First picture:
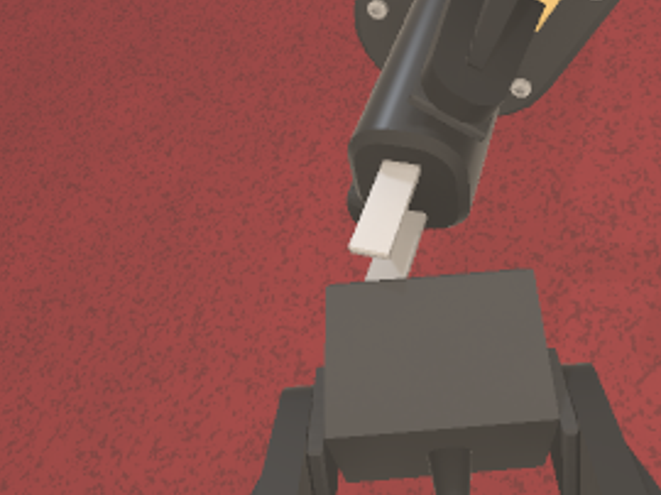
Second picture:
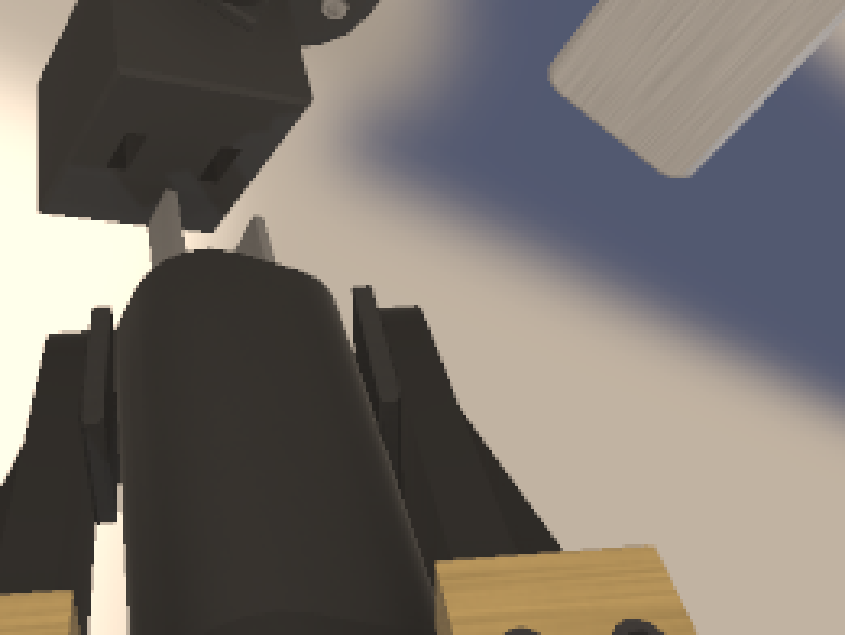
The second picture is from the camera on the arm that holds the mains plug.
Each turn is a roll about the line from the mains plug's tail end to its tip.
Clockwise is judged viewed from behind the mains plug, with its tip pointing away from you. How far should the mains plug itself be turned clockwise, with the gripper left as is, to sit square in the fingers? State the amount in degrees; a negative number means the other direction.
-28.0
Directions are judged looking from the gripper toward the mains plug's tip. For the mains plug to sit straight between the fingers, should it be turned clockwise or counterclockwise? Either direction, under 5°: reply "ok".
Counterclockwise
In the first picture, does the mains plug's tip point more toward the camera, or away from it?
Toward
